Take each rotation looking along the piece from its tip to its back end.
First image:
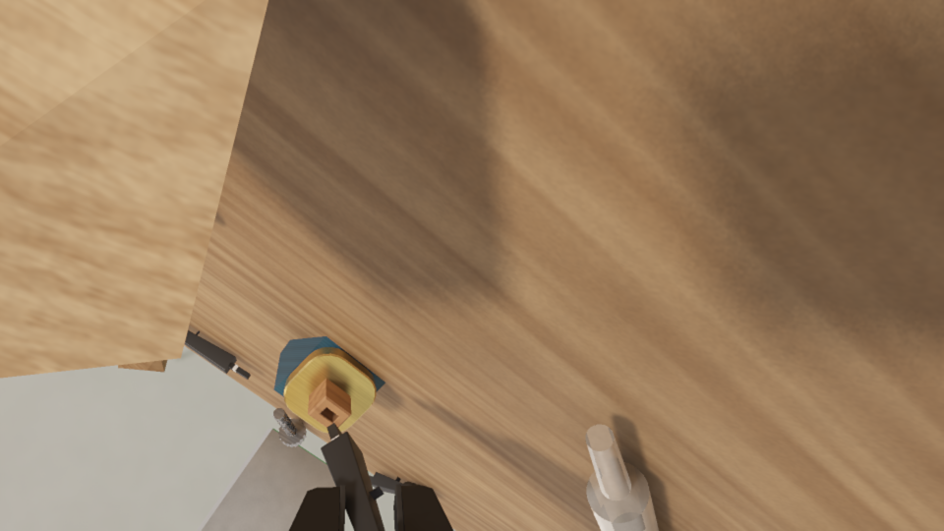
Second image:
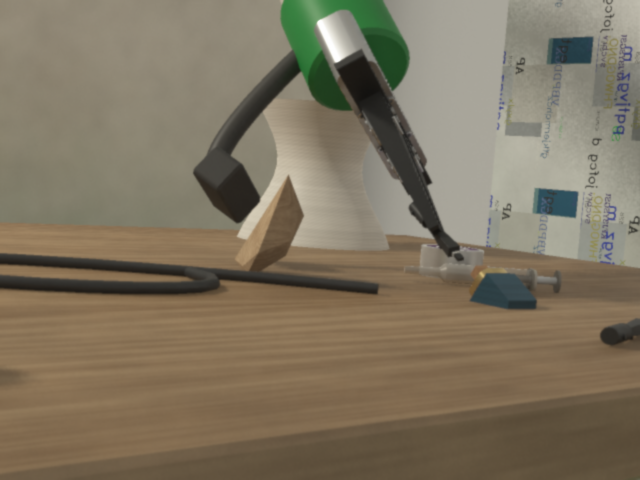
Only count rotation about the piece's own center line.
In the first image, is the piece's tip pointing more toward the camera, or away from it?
Away

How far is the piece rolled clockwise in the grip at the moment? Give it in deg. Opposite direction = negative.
32
